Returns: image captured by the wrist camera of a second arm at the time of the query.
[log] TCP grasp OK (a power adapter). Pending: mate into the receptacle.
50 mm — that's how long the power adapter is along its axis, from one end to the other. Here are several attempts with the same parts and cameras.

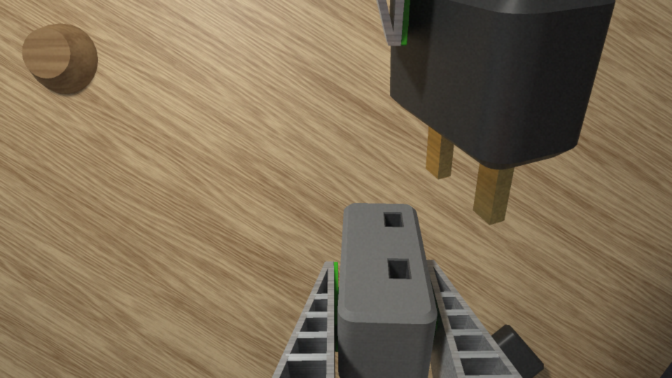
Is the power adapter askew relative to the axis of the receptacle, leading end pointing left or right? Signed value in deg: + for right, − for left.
+2
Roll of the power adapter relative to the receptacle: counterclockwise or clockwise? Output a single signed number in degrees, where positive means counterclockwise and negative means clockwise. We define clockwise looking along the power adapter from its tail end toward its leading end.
+23
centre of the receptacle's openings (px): x=396, y=241
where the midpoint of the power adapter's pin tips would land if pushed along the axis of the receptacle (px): x=453, y=244
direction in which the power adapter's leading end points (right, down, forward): [0.05, 0.85, 0.53]
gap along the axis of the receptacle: 16 mm

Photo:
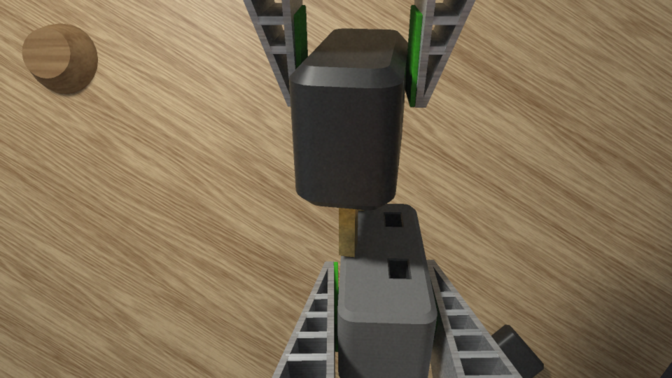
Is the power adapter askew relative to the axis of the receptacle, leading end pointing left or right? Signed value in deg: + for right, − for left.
0
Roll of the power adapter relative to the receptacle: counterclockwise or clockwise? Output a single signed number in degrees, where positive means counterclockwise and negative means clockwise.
-7
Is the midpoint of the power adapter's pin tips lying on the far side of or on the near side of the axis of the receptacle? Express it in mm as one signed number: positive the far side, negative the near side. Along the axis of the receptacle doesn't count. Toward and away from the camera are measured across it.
+5
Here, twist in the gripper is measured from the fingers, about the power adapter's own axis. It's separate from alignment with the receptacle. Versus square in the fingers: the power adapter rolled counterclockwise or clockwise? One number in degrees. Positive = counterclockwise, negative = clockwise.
-7
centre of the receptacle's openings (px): x=396, y=241
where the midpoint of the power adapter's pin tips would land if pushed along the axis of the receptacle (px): x=354, y=228
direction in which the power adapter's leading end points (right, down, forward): [0.01, 0.87, 0.50]
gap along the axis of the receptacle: 1 mm

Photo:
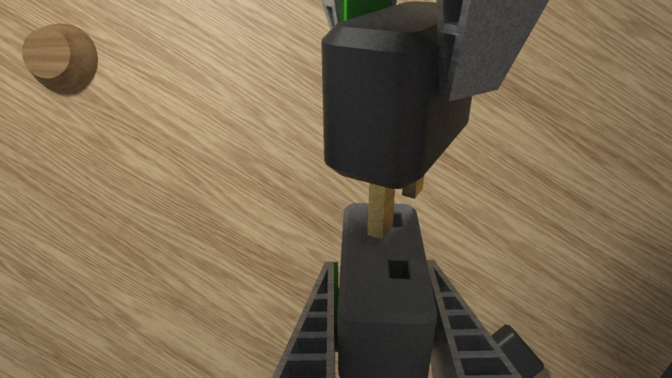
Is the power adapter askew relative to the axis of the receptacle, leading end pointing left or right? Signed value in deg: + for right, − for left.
0
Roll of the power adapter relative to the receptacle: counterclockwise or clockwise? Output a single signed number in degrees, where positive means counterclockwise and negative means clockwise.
-27
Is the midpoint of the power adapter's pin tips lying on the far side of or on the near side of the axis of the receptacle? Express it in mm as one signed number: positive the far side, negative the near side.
+3
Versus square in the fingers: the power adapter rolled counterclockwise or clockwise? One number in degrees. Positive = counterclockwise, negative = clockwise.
+29
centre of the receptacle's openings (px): x=396, y=241
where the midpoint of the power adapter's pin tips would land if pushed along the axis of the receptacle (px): x=395, y=234
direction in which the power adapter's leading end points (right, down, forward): [0.01, 0.87, 0.50]
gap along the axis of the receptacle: 8 mm

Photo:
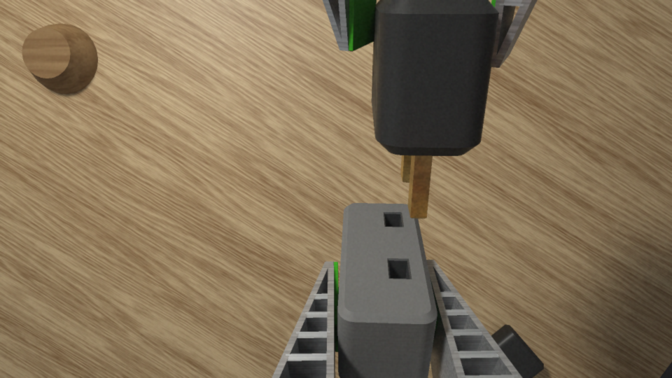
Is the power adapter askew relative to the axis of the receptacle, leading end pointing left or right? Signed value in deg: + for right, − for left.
+1
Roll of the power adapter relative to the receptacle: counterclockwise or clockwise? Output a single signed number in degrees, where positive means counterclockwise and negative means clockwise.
0
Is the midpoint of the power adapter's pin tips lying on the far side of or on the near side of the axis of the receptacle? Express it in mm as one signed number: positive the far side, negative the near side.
+8
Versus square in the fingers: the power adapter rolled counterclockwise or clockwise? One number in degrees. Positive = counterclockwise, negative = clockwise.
+25
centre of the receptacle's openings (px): x=396, y=241
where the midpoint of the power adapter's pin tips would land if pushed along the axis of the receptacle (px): x=409, y=227
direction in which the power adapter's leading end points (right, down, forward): [0.00, 0.91, 0.42]
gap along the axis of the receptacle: 11 mm

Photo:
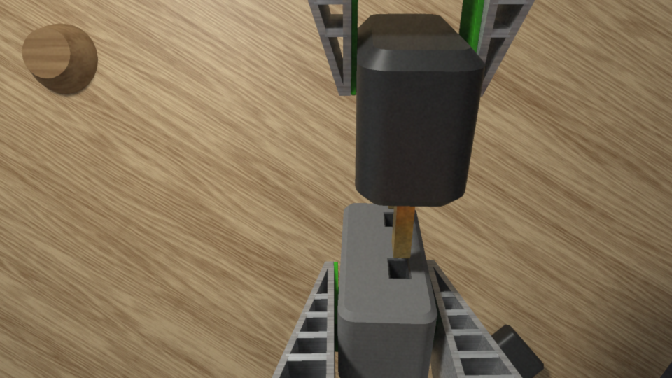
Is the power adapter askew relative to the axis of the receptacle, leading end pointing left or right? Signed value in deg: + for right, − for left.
0
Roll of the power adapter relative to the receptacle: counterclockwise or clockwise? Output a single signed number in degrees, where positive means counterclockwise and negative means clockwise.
0
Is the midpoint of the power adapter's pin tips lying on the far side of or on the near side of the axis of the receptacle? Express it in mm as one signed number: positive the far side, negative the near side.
0
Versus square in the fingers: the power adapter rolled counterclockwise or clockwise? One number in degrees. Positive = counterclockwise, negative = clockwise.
0
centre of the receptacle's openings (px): x=396, y=241
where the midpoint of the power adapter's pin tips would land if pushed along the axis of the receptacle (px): x=396, y=241
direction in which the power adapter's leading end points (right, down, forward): [0.01, 0.87, 0.50]
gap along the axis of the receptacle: 5 mm

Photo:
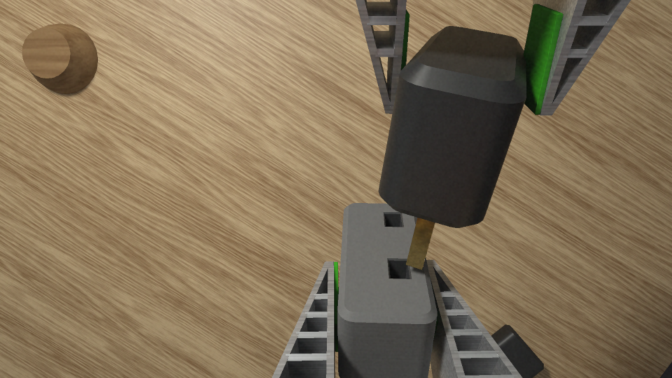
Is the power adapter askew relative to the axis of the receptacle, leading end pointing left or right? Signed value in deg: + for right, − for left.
-7
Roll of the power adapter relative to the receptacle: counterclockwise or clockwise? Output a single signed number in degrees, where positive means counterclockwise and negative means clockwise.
-18
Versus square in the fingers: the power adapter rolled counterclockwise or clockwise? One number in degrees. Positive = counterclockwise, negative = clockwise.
-18
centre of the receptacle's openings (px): x=396, y=241
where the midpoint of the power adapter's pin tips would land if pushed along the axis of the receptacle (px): x=423, y=242
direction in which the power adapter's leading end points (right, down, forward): [-0.10, 0.84, 0.53]
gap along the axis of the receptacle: 2 mm

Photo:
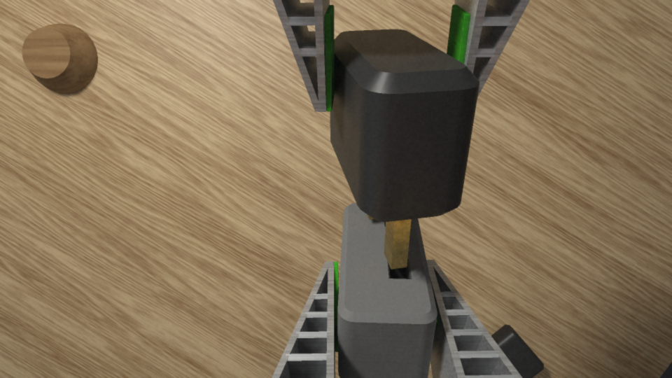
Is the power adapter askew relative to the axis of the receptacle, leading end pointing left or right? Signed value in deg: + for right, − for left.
0
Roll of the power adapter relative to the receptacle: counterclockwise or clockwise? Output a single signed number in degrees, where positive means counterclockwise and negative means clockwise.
+13
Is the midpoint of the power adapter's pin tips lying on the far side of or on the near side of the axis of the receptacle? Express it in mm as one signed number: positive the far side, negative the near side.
0
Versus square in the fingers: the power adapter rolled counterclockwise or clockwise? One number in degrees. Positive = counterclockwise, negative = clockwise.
+13
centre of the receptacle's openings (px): x=396, y=241
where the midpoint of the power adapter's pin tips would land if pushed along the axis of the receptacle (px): x=382, y=240
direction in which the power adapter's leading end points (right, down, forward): [0.01, 0.87, 0.50]
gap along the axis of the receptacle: 1 mm
